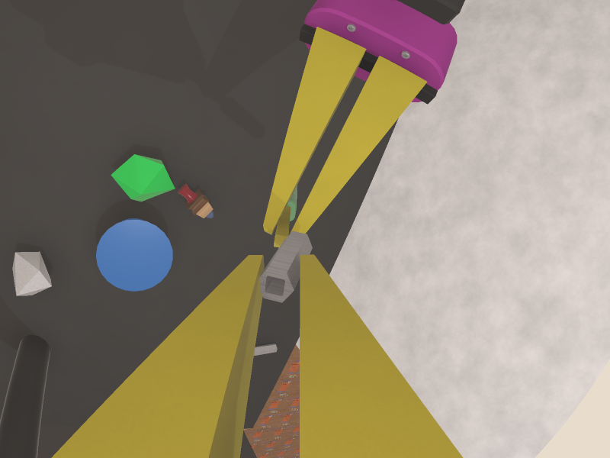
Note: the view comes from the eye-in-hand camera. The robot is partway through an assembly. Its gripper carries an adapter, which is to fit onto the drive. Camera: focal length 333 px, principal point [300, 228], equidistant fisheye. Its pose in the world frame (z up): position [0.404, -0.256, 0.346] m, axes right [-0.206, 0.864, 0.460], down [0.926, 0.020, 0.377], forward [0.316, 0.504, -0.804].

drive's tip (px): [280, 241]
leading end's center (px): [297, 244]
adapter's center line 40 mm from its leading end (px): [276, 283]
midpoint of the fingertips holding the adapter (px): [282, 267]
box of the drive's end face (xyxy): [273, 234, 288, 248]
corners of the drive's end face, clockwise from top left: [275, 234], [288, 236], [286, 248], [273, 246]
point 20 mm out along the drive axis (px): [278, 260]
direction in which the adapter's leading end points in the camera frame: [0.19, -0.30, 0.93]
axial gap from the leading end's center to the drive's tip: 0.27 cm
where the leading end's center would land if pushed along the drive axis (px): [298, 242]
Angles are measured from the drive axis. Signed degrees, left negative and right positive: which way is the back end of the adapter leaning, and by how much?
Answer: -11°
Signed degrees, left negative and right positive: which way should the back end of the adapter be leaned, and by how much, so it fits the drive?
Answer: +11°
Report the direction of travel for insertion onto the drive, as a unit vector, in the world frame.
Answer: [-0.03, 0.46, -0.89]
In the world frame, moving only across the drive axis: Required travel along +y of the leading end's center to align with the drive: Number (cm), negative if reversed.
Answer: -0.70
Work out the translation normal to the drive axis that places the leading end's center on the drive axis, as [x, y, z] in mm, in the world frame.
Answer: [1.4, -7.0, -3.7]
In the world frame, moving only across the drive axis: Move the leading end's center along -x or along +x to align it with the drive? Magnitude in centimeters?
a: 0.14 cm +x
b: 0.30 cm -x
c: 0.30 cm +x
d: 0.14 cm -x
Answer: a
